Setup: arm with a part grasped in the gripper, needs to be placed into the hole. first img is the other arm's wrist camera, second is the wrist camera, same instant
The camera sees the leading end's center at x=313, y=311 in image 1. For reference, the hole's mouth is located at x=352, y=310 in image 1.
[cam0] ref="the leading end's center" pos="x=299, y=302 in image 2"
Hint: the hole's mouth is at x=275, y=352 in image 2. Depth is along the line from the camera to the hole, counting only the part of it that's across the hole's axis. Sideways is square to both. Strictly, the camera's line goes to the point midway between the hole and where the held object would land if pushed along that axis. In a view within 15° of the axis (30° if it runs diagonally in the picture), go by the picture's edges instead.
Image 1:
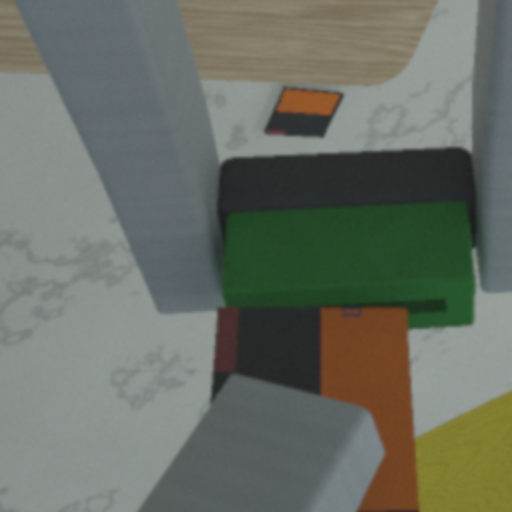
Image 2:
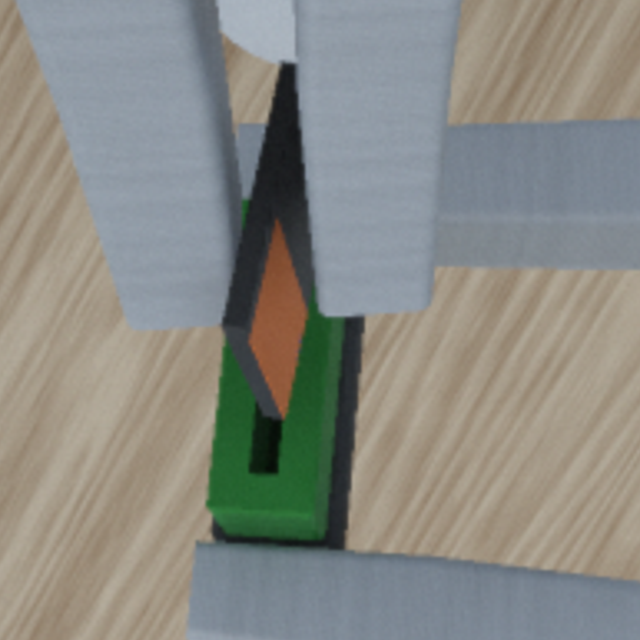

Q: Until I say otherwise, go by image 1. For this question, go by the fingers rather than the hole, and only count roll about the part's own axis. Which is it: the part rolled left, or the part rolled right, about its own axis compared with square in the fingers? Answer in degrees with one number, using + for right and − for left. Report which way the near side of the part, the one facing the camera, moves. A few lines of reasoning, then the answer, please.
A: Across its leading end, its midline runs from x=217, y=310 to x=406, y=312
Square in the fingers, that would run from x=222, y=325 to x=404, y=297
So it's rolled about 15° right
Final answer: 15
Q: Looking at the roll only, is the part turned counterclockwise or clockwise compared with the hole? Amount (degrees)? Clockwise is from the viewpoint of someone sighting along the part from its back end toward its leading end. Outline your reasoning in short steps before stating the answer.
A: Across its leading end, its midline runs from x=217, y=310 to x=406, y=312
Matched to the hole, that would run from x=218, y=317 to x=406, y=306
So it's rolled about 6° clockwise
Final answer: Clockwise, 6°
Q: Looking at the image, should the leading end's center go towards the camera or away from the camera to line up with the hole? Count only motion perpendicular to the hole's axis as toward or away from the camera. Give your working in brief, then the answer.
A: Image 1: leading end at x=313, y=311, hole at x=352, y=310
Image 2: leading end at x=299, y=302, hole at x=275, y=352
Let g be the gap along the axis, d the offset away from image 1's camera, and s the offset to the right in image 1
s ≈ -5.0 mm
In image 1 it looks 0.0 mm out along the axis: 0.79 g + 0.62 d + 0.01 s = 0.0
In image 2 it looks 4.1 mm across the axis (right is positive): -0.86 d - 0.51 s = 4.1
Solving: g = 1.5 mm, d = -1.8 mm
Final answer: Away
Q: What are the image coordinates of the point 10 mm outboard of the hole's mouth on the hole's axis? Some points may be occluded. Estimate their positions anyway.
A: x=353, y=373
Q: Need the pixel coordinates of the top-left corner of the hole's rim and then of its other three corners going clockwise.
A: x=255, y=309, x=446, y=298, x=446, y=311, x=258, y=323
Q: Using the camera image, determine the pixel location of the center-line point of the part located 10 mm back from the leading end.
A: x=312, y=375
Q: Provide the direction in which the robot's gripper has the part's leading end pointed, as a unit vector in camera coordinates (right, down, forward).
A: [-0.10, -0.76, 0.64]
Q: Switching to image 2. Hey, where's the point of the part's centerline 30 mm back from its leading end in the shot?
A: x=266, y=199
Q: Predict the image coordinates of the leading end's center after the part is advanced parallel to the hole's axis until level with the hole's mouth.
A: x=300, y=306
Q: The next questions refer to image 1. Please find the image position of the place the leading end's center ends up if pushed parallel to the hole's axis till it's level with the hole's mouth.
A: x=313, y=303
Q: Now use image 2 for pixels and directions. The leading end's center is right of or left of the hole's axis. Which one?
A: Right
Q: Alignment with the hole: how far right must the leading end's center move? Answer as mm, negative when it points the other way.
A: -3.9
